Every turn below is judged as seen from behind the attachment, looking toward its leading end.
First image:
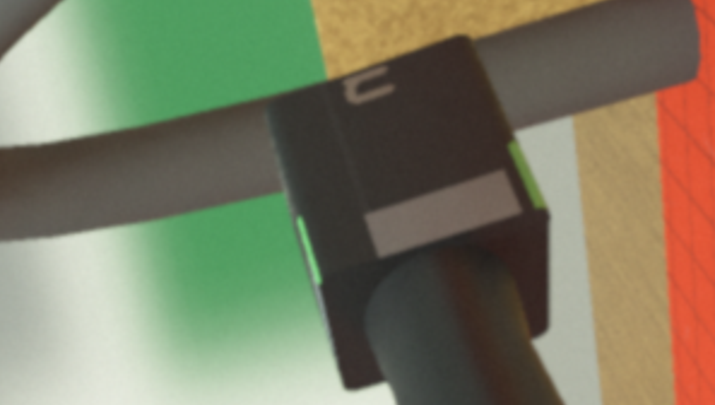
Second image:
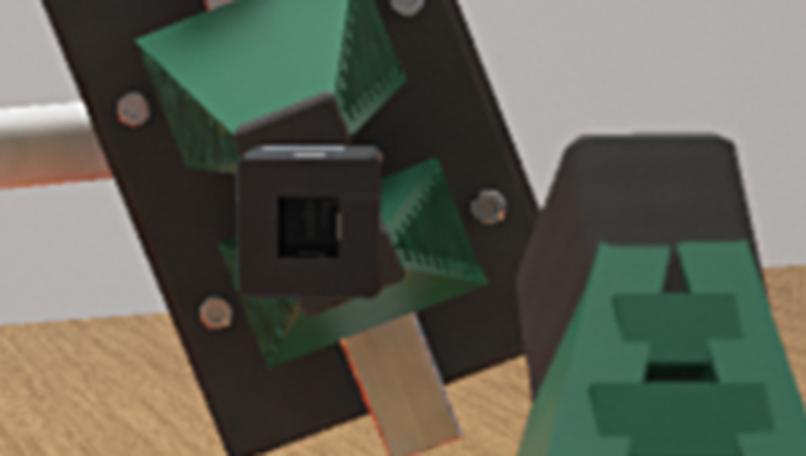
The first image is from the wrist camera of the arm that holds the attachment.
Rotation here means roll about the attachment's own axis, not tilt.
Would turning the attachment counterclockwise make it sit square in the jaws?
No
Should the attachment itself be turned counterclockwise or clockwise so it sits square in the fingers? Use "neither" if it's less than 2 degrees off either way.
Clockwise
